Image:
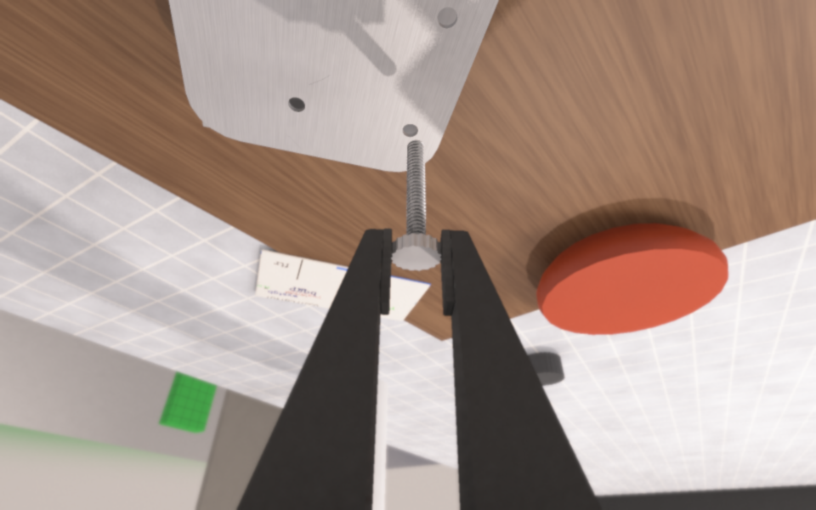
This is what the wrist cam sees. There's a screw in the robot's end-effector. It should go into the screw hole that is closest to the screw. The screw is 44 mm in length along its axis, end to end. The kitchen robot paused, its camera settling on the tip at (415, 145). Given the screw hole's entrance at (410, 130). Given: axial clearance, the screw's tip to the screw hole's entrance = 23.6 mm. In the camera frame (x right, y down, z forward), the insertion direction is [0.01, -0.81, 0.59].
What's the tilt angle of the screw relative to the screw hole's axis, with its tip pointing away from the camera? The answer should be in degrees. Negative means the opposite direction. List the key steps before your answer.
If it were straight, the screw would be seen about 39° from end-on
It's seen about 45° from end-on
Its rear end leans 45 - 39 = 6° away from the camera, so its tip points toward the camera
=> -6
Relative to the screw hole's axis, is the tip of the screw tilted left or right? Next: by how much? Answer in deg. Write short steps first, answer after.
Tip at (415, 145)
30 mm back along its center line: (416, 219)
If it were straight, that would be at (416, 212)
The difference has a component of 0.1 px left
At about 3.37 px/mm, that's 0.1 / 3.37 = 0.0 mm
Its rear end leans asin(0.0 / 30) = 0° that way
=> 0°
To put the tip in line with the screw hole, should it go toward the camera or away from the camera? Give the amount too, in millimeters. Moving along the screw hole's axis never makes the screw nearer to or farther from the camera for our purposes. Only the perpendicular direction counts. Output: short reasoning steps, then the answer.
Tip at (415, 145), screw hole at (410, 130)
Gap along the axis ≈ 23.6 mm
Pushed straight in, it lands at (415, 103)
Its miss has a component of 26.7 px toward the camera
Scale that way ≈ 2.24 px/mm
Offset = 26.7 / 2.24 = 11.9 mm
=> away, 11.9 mm
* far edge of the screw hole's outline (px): (410, 137)
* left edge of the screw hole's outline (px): (402, 130)
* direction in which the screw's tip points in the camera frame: [0.01, -0.87, 0.50]
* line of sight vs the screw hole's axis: 37°
